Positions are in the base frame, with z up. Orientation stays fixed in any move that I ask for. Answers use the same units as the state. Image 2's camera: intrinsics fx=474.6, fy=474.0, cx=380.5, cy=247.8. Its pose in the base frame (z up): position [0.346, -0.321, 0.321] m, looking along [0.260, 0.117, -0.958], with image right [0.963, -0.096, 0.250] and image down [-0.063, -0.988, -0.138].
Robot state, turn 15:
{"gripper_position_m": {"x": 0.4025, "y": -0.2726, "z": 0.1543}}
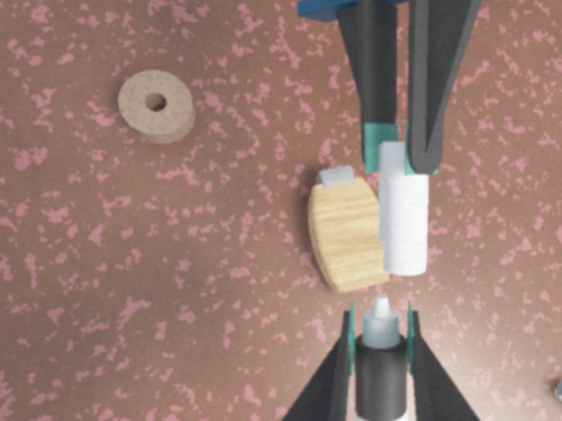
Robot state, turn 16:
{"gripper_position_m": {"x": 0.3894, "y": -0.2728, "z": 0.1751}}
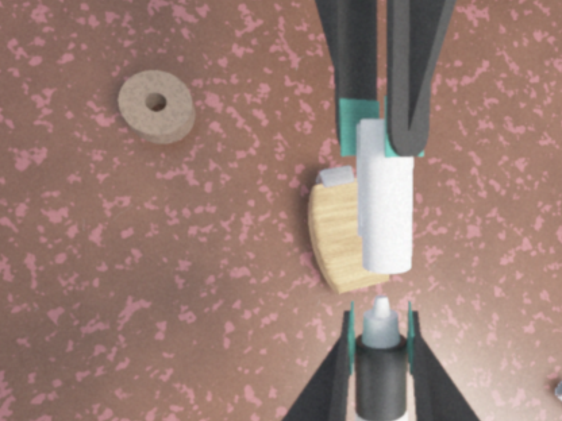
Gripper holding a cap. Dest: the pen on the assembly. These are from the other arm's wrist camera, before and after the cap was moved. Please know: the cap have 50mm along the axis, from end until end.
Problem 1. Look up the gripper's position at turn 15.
{"x": 0.4025, "y": -0.2726, "z": 0.1543}
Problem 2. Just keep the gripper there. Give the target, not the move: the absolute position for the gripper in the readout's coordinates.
{"x": 0.3894, "y": -0.2728, "z": 0.1751}
